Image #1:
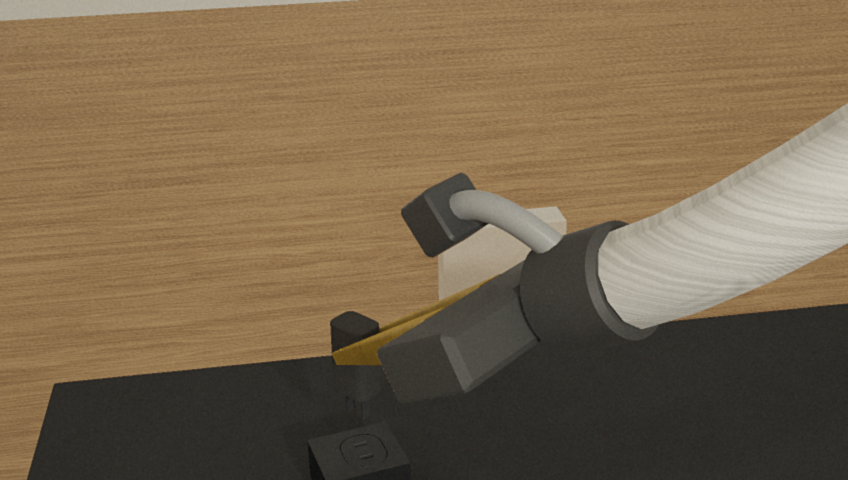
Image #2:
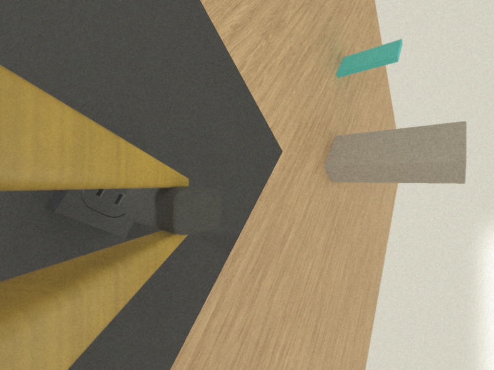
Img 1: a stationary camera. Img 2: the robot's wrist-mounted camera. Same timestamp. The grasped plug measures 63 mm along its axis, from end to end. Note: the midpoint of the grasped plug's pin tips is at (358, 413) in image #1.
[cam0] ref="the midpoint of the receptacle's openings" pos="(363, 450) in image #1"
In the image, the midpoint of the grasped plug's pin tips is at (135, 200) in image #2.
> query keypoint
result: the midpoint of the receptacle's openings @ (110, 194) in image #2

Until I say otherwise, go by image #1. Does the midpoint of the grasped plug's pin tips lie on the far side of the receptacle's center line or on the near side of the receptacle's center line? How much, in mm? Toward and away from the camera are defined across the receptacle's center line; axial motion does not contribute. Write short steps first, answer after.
Image #1: tip at (358, 413), receptacle at (363, 450)
Image #2: tip at (135, 200), receptacle at (110, 194)
Let g be the gap along the axis, d the offset away from image #1's camera, and s the offset to the right in image #1
s ≈ -1.8 mm
In image #1 it looks 21.8 mm out along the axis: 0.8 g + 0.6 d = 21.8
In image #2 it looks 1.8 mm across the axis (down is positive): 0.59 d + 0.81 s = 1.8
Solving: g = 23.1 mm, d = 5.5 mm
Final answer: 5.5 mm to the far side

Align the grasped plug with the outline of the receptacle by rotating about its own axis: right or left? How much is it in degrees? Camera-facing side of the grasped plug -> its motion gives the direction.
28° left
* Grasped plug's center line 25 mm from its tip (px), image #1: (356, 378)
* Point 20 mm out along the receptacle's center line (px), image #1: (361, 423)
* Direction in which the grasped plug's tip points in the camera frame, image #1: [0.01, 0.90, 0.43]
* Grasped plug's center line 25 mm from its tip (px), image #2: (156, 203)
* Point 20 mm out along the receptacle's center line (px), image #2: (124, 196)
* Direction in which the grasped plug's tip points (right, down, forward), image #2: [-0.75, -0.03, 0.66]
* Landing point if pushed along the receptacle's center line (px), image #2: (118, 198)
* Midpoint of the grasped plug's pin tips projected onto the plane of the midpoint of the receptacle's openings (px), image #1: (360, 445)

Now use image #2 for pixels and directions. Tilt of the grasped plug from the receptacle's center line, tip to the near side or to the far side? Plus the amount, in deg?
0°

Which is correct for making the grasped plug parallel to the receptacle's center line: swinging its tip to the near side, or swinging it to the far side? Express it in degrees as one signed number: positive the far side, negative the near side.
0
